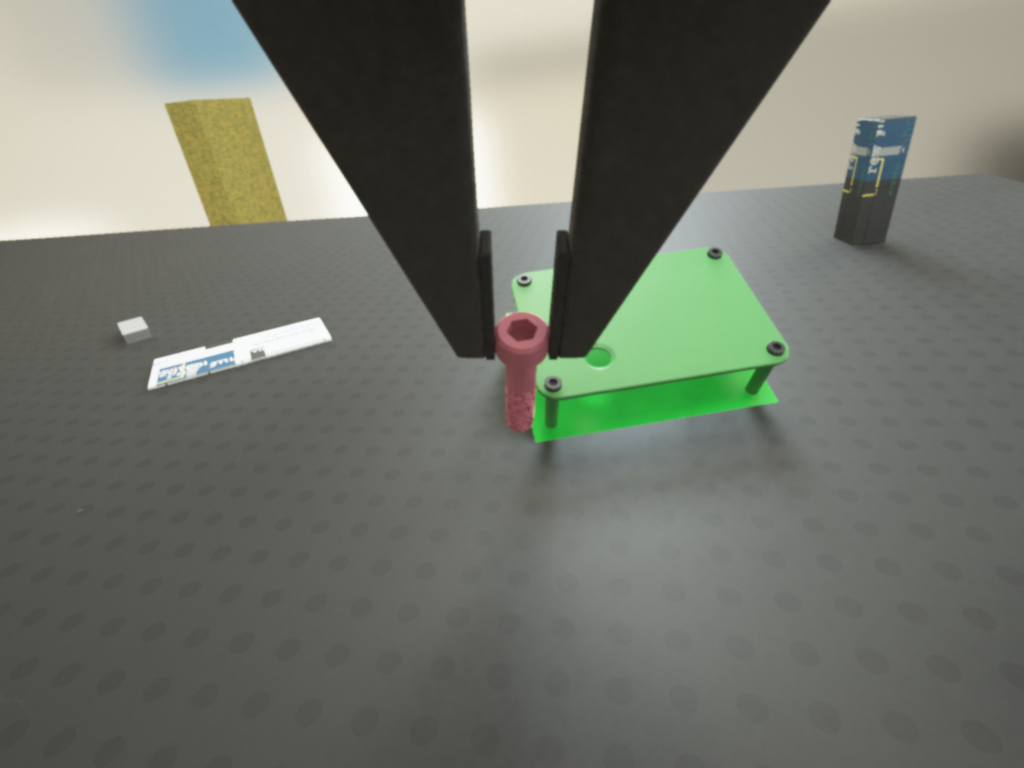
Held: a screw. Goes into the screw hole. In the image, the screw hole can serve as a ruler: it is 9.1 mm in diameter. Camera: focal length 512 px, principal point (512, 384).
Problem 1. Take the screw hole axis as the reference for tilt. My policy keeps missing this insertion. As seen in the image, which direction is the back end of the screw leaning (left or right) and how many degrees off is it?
Right, 2 degrees
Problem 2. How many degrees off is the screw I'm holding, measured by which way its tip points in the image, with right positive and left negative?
-2°
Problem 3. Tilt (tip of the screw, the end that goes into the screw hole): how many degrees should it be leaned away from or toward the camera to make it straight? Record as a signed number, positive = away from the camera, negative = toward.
-2°
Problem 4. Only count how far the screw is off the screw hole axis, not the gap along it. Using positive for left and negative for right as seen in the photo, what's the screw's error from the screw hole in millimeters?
+22.9 mm
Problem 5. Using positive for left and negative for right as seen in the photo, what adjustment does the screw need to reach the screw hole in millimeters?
-22.9 mm
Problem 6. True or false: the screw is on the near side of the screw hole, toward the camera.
True
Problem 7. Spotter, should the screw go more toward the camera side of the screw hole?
No
